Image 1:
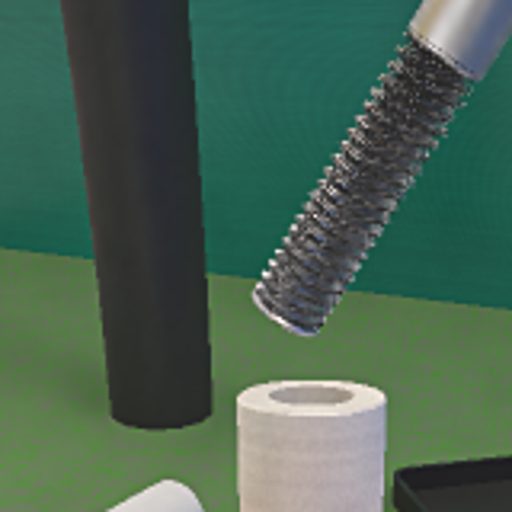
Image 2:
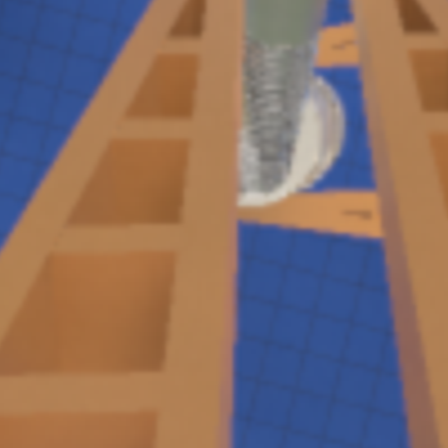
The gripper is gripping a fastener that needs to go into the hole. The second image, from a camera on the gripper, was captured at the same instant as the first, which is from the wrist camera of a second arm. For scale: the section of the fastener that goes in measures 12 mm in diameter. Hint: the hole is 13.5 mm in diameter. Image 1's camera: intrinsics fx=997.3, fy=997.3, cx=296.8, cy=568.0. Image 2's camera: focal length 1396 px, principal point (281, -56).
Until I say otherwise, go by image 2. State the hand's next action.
Swing the fastener's back end 9.5° left and 31.5° down in the image, pivoting on its leading end. Shift the fastener 1.8 mm left and 4.1 mm up in the image. Then slide it straight in.
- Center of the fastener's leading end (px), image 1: (284, 314)
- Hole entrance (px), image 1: (311, 395)
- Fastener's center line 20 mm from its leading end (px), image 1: (357, 195)
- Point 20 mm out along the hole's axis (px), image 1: (312, 261)
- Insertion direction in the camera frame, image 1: [0.00, 0.92, 0.39]
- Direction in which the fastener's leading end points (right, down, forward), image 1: [-0.52, 0.70, 0.49]
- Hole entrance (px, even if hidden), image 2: (250, 134)
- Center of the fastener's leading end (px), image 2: (253, 163)
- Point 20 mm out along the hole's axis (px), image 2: (237, 137)
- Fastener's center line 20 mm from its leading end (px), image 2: (265, 95)
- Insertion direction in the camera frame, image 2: [0.08, 0.11, 0.99]
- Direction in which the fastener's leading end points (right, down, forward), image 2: [-0.10, 0.61, 0.78]
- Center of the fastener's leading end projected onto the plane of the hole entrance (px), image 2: (261, 159)
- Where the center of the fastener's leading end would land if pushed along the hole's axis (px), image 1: (284, 397)
